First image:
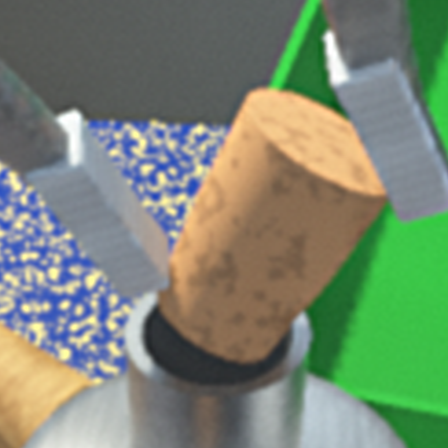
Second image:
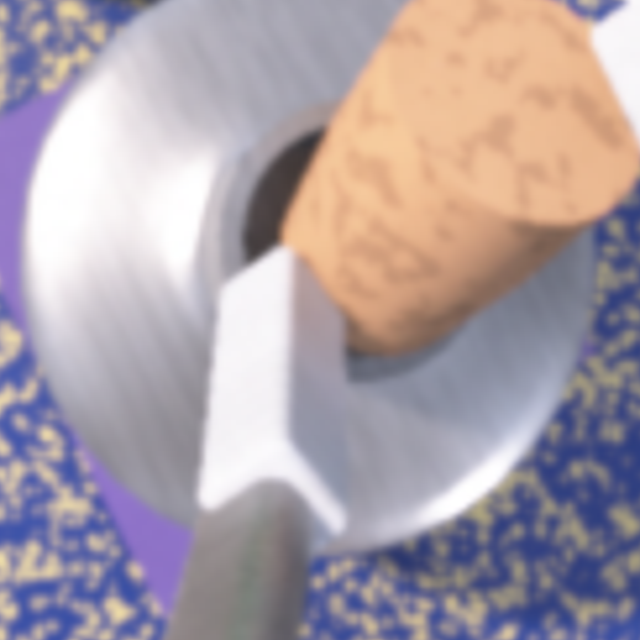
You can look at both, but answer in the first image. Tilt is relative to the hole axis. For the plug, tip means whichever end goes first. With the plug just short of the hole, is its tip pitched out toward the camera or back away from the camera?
Out toward the camera

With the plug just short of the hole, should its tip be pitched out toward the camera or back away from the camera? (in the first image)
Back away from the camera

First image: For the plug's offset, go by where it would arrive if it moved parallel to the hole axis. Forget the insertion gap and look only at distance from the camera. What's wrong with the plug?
Too close to the camera.

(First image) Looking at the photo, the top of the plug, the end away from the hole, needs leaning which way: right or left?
left

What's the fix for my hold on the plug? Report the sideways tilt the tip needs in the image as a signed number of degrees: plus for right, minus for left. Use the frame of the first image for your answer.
27°

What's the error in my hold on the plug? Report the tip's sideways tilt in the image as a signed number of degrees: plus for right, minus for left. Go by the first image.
-27°
